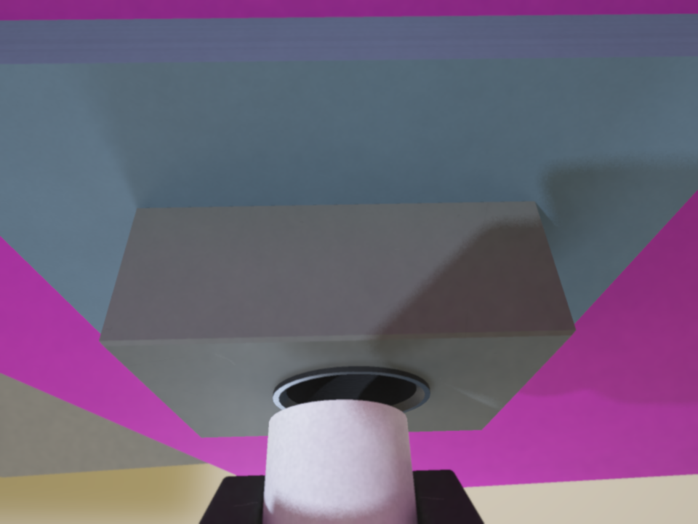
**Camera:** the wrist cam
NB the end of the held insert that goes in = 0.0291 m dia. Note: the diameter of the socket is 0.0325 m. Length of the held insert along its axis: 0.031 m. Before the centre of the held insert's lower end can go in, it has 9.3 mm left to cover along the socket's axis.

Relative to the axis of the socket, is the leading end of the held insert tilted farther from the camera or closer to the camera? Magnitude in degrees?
2° farther
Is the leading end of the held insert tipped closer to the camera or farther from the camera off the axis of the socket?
farther
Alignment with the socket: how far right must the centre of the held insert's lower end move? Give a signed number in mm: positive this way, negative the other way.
3.2
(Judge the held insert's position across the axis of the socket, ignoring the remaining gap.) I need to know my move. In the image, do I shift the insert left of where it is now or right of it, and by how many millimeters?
Right of it, 3.2 mm
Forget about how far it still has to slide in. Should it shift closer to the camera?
No
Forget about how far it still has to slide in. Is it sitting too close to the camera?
Yes
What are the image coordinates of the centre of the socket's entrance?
[351, 399]
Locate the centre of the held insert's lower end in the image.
[338, 423]
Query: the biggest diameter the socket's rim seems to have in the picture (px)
132
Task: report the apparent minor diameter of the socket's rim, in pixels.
41
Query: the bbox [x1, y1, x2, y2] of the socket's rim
[285, 376, 417, 417]
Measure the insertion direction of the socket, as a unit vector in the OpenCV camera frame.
[-0.03, -0.83, 0.55]
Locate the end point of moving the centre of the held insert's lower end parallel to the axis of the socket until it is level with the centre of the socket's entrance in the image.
[337, 381]
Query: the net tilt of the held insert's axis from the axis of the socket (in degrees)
2
